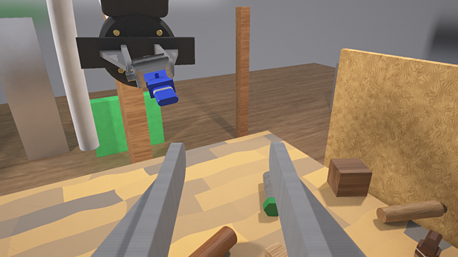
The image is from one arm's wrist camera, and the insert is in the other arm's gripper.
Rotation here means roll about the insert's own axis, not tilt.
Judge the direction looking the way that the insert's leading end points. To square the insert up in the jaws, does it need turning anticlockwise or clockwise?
Anticlockwise

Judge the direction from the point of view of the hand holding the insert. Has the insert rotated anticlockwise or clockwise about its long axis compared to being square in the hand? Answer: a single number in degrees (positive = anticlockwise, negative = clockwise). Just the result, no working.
-10
